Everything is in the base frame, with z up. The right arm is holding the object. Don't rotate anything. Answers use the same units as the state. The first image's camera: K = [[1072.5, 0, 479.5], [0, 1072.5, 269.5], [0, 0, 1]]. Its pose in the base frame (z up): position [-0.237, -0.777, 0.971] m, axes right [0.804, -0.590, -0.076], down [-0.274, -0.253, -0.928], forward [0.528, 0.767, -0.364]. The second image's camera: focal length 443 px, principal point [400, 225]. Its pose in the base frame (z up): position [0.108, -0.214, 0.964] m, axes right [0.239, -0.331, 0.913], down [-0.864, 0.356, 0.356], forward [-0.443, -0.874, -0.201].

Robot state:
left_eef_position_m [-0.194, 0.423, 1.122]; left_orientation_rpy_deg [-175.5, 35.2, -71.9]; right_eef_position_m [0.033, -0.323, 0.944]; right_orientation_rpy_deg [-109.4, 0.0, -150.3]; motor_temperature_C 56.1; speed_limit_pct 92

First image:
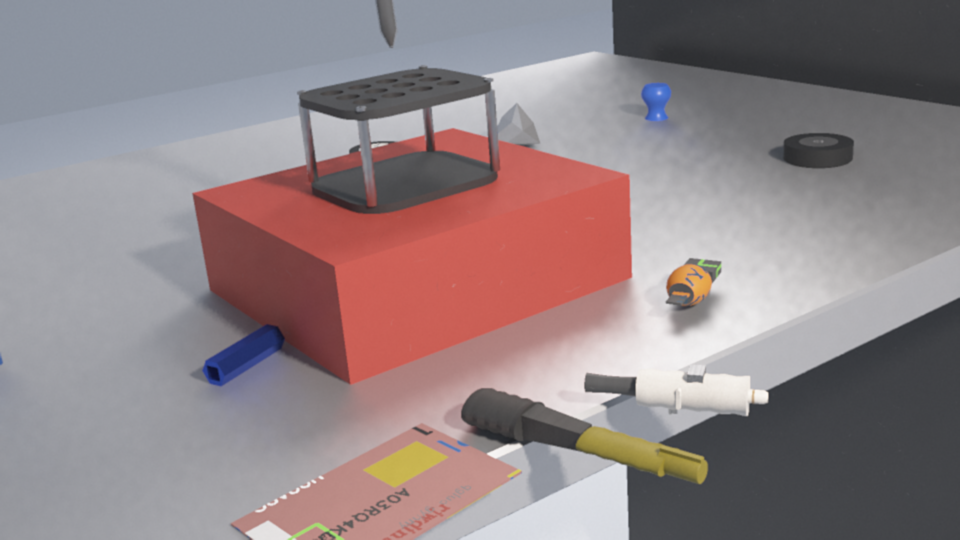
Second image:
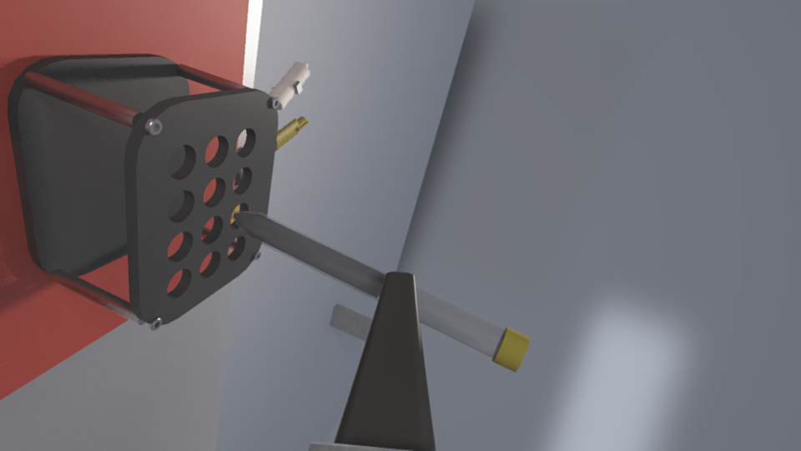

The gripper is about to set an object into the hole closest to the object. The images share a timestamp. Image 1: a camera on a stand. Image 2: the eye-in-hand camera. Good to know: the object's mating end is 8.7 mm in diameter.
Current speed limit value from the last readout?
92%
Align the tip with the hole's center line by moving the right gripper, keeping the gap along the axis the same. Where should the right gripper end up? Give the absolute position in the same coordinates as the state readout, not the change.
[0.031, -0.319, 0.944]
